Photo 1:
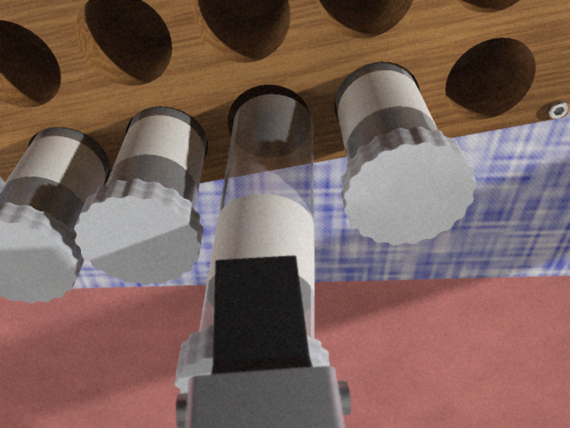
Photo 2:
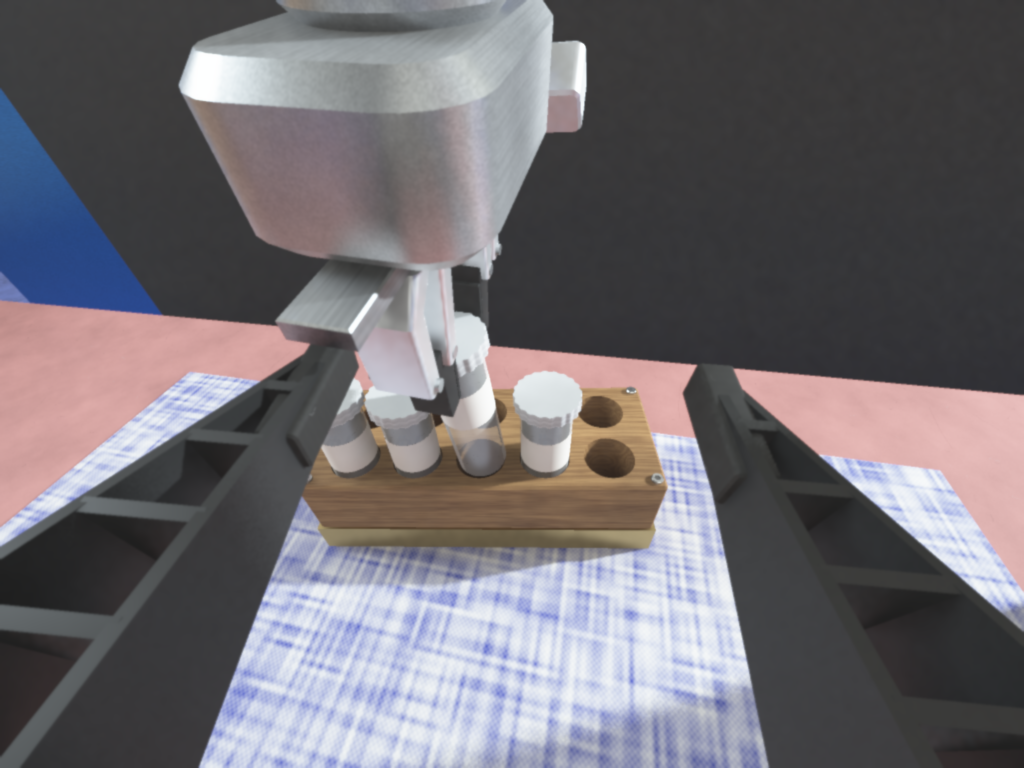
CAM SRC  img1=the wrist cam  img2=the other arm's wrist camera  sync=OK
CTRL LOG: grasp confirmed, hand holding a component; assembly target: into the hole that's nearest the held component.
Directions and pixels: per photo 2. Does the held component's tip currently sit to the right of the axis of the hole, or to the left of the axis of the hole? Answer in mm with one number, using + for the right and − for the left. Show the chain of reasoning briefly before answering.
Tip at (482, 456), hole at (480, 457)
Gap along the axis ≈ 1.9 mm
Pushed straight in, it lands at (483, 458)
Its miss has a component of 2.3 px to the right
Scale that way ≈ 1.72 px/mm
Offset = 2.3 / 1.72 = 1.3 mm
=> 1.3

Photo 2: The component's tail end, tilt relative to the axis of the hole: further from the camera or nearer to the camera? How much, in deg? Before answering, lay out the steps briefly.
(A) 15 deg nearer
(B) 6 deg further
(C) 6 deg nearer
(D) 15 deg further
If it were straight, the component would be seen about 39° from end-on
It's seen about 33° from end-on
Its tail end leans 39 - 33 = 6° nearer to the camera, so its tip points further from the camera
=> C

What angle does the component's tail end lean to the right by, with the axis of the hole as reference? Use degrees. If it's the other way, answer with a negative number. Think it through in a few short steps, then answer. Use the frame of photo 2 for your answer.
Tip at (482, 456)
50 mm back along its center line: (465, 401)
If it were straight, that would be at (475, 393)
The difference has a component of 10.4 px to the left
At about 2.04 px/mm, that's 10.4 / 2.04 = 5.1 mm
Its tail end leans asin(5.1 / 50) = 6° that way, so its tip points to the right
=> -6

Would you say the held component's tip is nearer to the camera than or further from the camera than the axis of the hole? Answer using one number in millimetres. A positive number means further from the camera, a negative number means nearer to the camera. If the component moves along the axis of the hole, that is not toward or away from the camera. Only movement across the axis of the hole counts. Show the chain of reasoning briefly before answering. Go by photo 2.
Photo 2: tip at (482, 456), hole at (480, 457)
Photo 1: tip at (273, 126), hole at (269, 123)
Let g be the gap along the axis, d the offset away from photo 2's camera, and s the offset to the right in photo 2
s ≈ 1.3 mm
In photo 2 it looks 0.8 mm out along the axis: 0.62 g + 0.78 d = 0.8
In photo 1 it looks 0.9 mm out along the axis: 0.51 g - 0.8 d - 0.33 s = 0.9
Solving: g = 1.9 mm, d = -0.5 mm
=> -0.5
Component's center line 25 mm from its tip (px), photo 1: (269, 176)
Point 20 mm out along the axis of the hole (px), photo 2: (477, 435)
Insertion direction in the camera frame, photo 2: [0.04, 0.73, 0.68]
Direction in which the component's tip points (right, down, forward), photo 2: [0.12, 0.65, 0.75]
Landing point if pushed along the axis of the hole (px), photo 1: (273, 123)

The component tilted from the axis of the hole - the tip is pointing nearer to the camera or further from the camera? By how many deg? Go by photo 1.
Nearer, 7 deg
